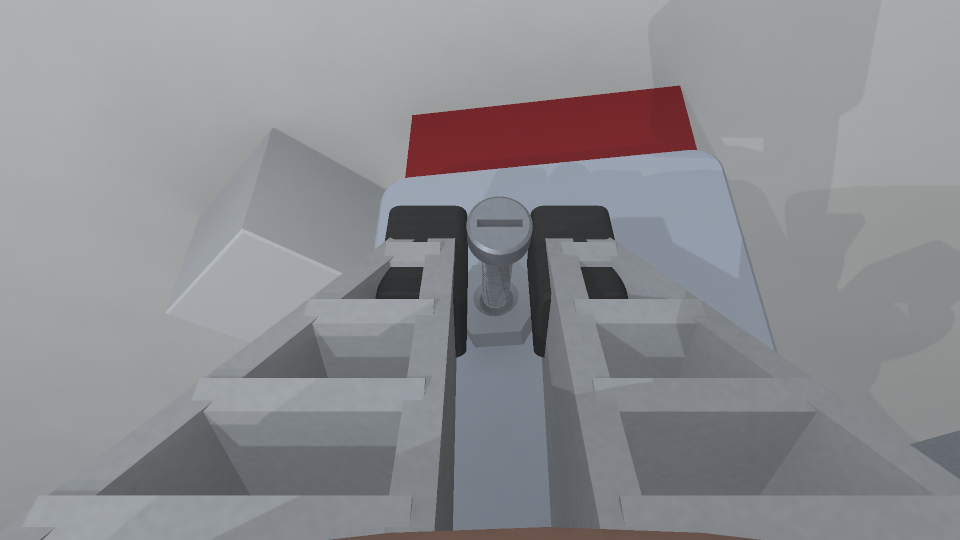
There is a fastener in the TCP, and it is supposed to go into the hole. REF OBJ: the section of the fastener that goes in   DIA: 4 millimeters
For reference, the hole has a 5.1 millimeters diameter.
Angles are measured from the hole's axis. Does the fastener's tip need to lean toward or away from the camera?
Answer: It needs to lean toward the camera.

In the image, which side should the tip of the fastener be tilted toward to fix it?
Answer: Right

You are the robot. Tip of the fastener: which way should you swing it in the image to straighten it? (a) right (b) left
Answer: a
